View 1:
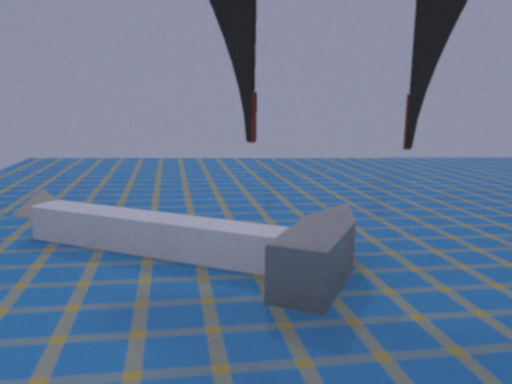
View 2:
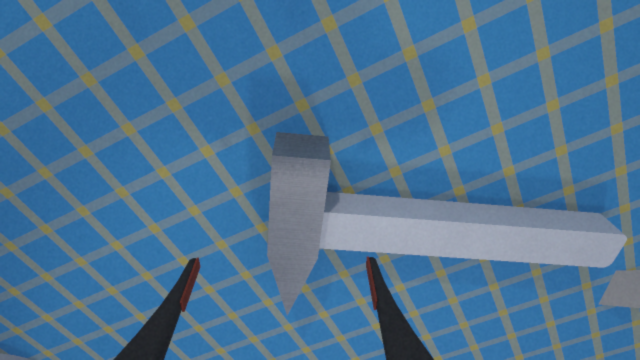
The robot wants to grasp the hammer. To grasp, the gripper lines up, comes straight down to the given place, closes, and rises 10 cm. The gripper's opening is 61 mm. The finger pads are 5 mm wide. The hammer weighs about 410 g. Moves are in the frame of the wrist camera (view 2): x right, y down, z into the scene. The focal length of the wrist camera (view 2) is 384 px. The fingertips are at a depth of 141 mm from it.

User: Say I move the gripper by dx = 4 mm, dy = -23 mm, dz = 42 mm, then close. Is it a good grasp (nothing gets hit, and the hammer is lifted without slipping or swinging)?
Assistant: Yes.
